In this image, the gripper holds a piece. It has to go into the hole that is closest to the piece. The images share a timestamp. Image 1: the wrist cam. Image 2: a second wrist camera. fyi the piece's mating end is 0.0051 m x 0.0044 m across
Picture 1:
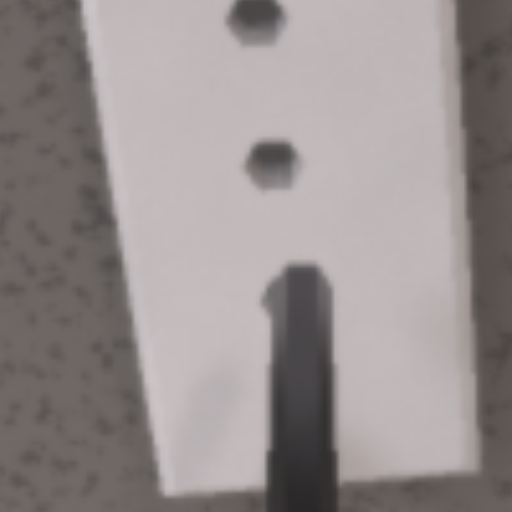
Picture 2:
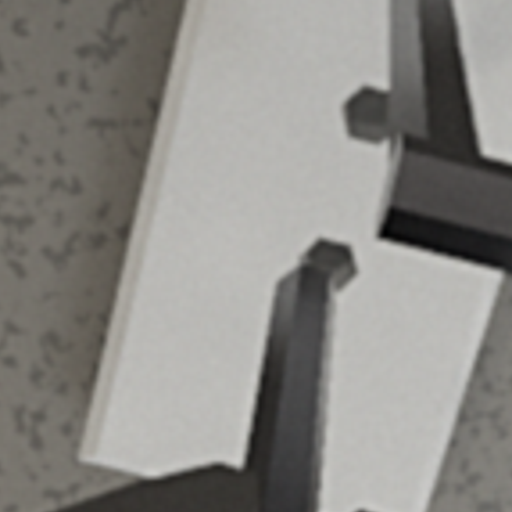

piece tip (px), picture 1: [302, 284]
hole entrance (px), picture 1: [273, 165]
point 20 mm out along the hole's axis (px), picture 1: [270, 262]
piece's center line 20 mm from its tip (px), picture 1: [302, 404]
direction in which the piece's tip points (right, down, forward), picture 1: [0.00, -0.65, 0.76]
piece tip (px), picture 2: [306, 290]
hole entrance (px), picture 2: [328, 265]
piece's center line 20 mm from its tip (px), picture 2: [290, 410]
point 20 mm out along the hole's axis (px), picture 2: [318, 364]
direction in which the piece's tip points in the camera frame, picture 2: [-0.01, -0.34, 0.94]
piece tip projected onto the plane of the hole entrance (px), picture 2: [316, 217]
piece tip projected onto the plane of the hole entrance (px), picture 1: [302, 203]
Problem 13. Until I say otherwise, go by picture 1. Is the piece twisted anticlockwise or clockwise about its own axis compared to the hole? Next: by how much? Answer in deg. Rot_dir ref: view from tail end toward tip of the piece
5° clockwise
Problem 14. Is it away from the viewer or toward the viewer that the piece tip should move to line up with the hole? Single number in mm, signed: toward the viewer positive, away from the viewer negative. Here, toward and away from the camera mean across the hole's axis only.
4
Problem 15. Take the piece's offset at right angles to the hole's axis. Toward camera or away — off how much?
4 mm away from the camera.
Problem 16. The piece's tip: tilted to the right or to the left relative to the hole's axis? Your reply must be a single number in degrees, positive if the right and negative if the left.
0
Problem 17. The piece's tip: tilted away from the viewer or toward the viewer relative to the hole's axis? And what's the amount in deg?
0°
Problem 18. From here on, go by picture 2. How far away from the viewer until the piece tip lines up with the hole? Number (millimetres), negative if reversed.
5
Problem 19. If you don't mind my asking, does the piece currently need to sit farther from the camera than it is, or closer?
farther
